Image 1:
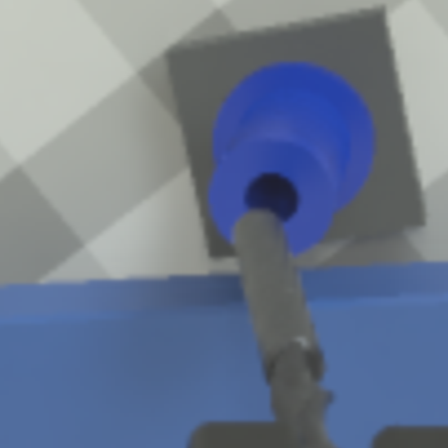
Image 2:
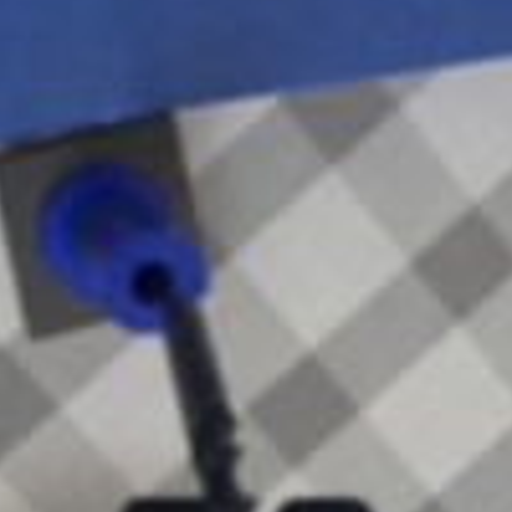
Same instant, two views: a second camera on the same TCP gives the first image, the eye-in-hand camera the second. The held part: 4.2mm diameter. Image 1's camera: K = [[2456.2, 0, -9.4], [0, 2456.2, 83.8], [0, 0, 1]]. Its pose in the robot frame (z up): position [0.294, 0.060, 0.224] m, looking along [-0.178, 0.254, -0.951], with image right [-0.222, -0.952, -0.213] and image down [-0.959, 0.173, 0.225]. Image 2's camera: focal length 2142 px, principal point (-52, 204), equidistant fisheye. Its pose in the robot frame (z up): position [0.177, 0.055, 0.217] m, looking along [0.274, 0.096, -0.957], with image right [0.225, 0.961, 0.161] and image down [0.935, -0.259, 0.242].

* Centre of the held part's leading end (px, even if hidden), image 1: (258, 233)
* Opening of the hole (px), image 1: (271, 199)
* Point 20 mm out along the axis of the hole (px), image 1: (243, 271)
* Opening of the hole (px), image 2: (152, 283)
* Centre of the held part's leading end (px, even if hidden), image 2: (180, 314)
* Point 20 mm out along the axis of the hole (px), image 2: (210, 347)
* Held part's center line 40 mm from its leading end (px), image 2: (222, 472)
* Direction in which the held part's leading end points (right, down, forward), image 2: [0.03, -0.24, 0.97]
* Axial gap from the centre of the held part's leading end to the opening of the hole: 10 mm
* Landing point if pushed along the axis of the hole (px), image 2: (152, 283)
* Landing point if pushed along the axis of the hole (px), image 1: (271, 198)

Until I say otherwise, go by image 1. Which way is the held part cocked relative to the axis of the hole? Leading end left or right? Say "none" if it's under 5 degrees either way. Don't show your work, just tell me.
Left

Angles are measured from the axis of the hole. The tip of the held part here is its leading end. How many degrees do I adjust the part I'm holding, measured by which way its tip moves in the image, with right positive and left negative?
10°

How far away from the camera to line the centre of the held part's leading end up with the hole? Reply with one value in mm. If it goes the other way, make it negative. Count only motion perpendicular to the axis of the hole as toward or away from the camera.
0

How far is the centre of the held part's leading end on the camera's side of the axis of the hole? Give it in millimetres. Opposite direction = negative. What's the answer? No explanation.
0
